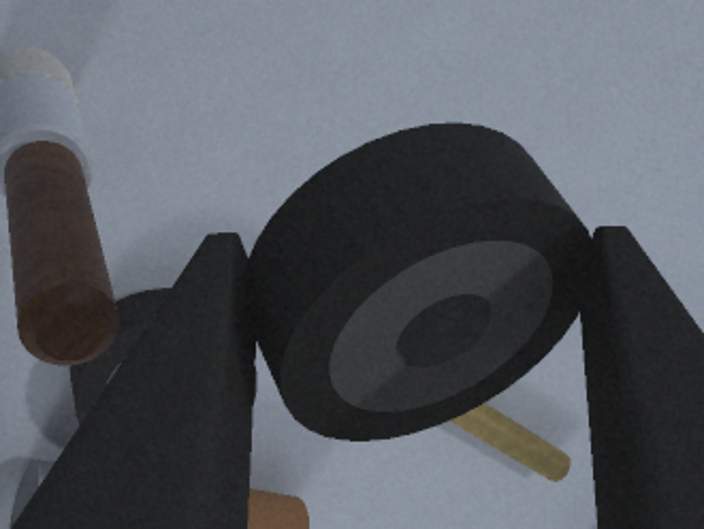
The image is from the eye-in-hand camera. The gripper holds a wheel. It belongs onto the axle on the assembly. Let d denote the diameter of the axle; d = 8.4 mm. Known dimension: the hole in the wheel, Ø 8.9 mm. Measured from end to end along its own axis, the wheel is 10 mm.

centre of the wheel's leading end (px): (395, 249)
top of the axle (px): (70, 332)
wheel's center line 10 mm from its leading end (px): (444, 330)
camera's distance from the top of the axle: 9.0 cm
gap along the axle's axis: 4 mm
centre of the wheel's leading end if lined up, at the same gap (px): (75, 360)
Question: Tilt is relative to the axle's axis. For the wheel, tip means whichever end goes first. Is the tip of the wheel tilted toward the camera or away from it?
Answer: toward
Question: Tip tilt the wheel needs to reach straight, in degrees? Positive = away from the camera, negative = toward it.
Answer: +18.0°
